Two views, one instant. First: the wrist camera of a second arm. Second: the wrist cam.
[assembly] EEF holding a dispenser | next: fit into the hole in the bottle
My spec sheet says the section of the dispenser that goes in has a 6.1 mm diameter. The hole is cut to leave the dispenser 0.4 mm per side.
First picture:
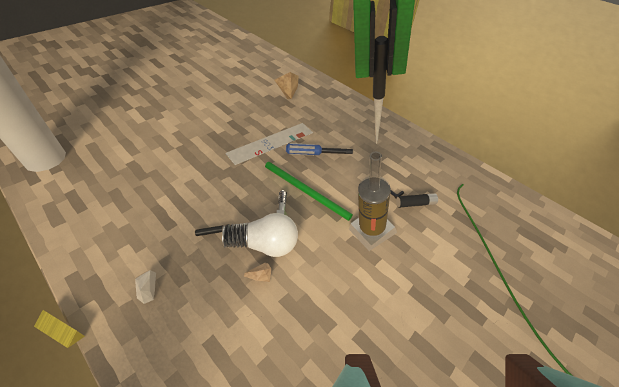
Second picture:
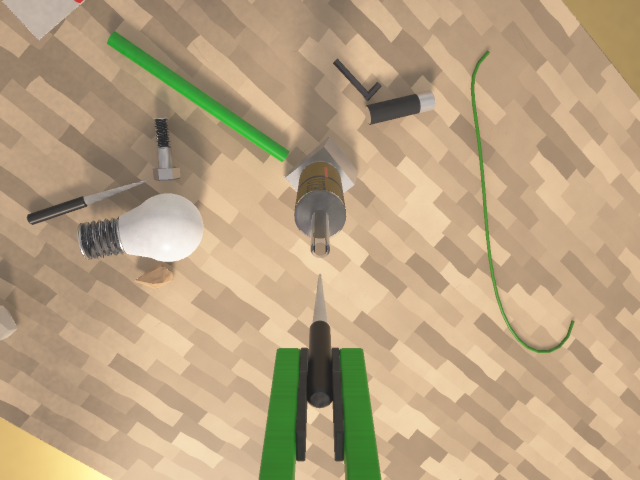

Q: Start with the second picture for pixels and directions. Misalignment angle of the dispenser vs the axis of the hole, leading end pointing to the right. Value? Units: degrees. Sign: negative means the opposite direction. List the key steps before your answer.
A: Leading end at (319, 274)
50 mm back along its center line: (319, 336)
If it were straight, that would be at (319, 336)
The difference has a component of 0.0 px to the right
At about 2.81 px/mm, that's 0.0 / 2.81 = 0.0 mm
Its rear end leans asin(0.0 / 50) = 0° that way
Answer: 0
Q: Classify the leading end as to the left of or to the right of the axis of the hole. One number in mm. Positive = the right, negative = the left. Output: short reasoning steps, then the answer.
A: Leading end at (319, 274), hole at (320, 249)
Gap along the axis ≈ 20.3 mm
Pushed straight in, it lands at (319, 256)
Its miss has a component of 0.3 px to the left
Scale that way ≈ 2.06 px/mm
Offset = 0.3 / 2.06 = 0.1 mm
Answer: -0.1
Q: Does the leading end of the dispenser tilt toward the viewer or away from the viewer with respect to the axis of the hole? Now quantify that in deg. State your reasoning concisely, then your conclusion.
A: Leading end at (319, 274)
50 mm back along its center line: (319, 336)
If it were straight, that would be at (319, 336)
The difference has a component of 0.0 px away from the viewer
At about 2.41 px/mm, that's 0.0 / 2.41 = 0.0 mm
Its rear end leans asin(0.0 / 50) = 0° that way
Answer: 0°
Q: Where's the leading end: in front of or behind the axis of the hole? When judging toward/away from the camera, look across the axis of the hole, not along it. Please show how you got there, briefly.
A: The second picture: leading end at (319, 274), hole at (320, 249)
The first picture: leading end at (376, 143), hole at (375, 155)
Let g be the gap along the axis, d the offset away from the second picture's camera, and s the offset to the right in the second picture
s ≈ -0.1 mm
In the second picture it looks 11.5 mm out along the axis: 0.39 g + 0.92 d = 11.5
In the first picture it looks 9.6 mm out along the axis: 0.63 g - 0.78 d + 0.08 s = 9.6
Solving: g = 20.2 mm, d = 4.0 mm
Answer: Behind
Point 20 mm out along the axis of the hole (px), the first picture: (376, 139)
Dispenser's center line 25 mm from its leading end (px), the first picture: (377, 118)
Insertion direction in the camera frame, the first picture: [0.15, 0.53, 0.83]
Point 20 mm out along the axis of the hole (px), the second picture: (320, 266)
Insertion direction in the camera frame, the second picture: [0.00, -0.37, 0.93]
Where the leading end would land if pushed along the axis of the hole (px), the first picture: (375, 159)
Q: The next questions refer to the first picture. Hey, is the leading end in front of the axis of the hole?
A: Yes
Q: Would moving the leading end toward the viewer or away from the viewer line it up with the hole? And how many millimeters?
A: 3.9 mm away
